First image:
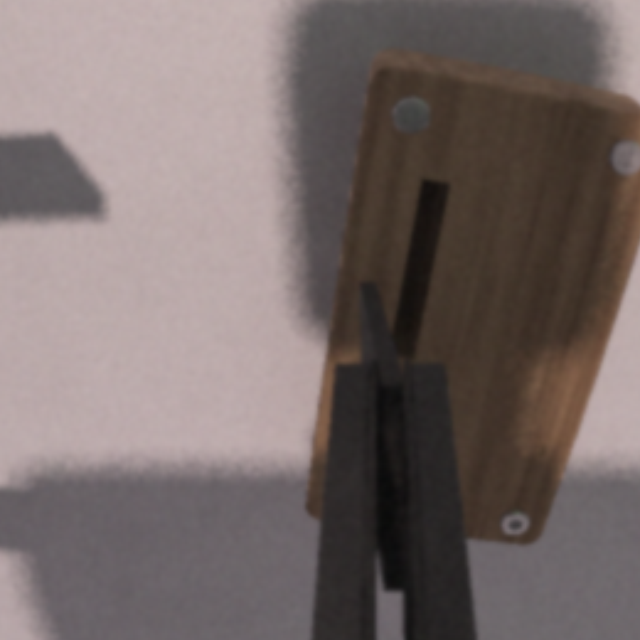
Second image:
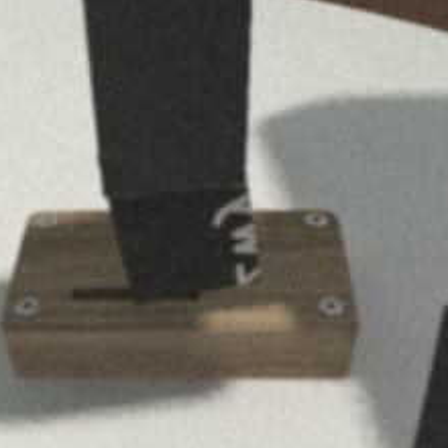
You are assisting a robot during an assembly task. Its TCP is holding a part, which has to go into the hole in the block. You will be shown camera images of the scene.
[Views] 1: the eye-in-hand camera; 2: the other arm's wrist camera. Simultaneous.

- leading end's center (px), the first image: (368, 369)
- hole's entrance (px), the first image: (417, 273)
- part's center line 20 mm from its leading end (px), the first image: (382, 439)
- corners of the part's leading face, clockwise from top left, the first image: (359, 281), (375, 281), (377, 449), (362, 450)
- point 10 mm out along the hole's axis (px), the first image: (421, 307)
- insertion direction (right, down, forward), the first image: [0.00, -0.58, 0.81]
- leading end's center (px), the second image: (196, 290)
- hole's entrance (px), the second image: (134, 293)
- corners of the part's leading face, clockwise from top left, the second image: (134, 300), (258, 274), (260, 281), (134, 307)
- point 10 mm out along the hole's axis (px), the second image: (131, 255)
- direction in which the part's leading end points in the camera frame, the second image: [0.16, 0.69, 0.71]
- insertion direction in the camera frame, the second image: [0.02, 0.64, 0.77]
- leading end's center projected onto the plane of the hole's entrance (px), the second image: (197, 309)
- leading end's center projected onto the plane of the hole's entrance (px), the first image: (369, 350)

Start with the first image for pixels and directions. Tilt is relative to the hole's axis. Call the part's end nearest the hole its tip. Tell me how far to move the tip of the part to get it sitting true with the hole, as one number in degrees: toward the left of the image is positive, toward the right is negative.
-5.4°

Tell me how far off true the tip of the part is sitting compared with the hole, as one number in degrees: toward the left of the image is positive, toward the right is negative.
5.4°

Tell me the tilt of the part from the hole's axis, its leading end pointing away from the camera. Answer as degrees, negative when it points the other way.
7.1

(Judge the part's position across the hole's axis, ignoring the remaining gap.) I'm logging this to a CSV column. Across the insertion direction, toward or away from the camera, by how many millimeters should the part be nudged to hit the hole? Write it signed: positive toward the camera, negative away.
11.3

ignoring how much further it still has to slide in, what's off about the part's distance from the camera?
it's too far

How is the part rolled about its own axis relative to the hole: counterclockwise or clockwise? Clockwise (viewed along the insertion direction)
counterclockwise

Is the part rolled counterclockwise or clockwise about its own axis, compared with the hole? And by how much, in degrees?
9.2 degrees counterclockwise
